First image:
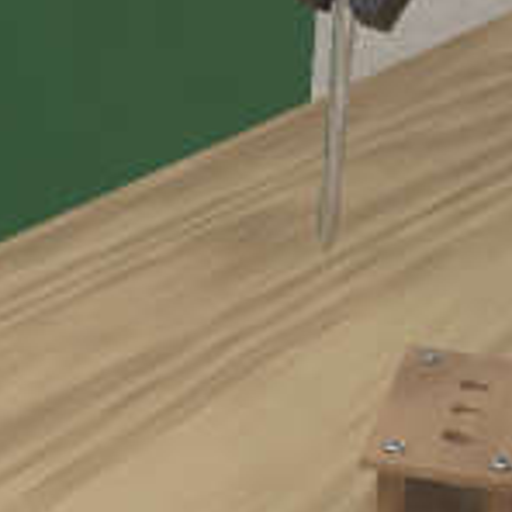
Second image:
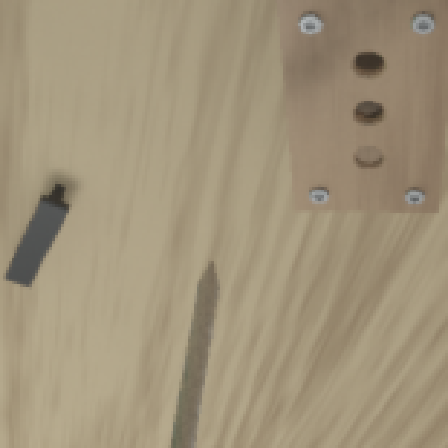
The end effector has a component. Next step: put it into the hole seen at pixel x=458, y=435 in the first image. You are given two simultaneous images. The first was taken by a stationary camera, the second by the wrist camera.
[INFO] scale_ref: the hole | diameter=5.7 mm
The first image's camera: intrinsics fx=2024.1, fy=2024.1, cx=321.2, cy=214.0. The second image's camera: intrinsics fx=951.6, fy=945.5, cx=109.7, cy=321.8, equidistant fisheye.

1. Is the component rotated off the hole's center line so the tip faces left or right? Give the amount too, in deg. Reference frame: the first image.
right, 0.2°
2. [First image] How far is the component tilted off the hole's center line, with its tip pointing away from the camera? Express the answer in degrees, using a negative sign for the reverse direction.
-2.0
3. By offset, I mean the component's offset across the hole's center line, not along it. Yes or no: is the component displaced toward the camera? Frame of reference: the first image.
No
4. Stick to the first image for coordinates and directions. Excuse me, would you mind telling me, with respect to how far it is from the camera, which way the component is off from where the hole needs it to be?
Too far from the camera
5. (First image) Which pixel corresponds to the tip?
(325, 256)
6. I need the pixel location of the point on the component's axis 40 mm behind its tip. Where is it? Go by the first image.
(342, 42)
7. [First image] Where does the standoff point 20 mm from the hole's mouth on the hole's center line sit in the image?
(469, 335)
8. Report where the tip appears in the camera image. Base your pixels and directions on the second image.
(212, 261)
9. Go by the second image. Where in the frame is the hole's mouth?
(368, 158)
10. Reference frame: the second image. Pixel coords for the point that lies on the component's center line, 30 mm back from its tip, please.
(189, 402)
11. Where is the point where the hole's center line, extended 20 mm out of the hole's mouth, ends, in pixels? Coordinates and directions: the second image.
(370, 233)
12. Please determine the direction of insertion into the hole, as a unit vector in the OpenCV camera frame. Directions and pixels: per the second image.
[0.17, -0.81, 0.57]
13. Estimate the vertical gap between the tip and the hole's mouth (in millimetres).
30.0 mm
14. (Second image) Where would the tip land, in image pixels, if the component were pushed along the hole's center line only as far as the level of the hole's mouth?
(226, 146)
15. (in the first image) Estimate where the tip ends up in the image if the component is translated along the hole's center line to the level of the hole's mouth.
(313, 405)
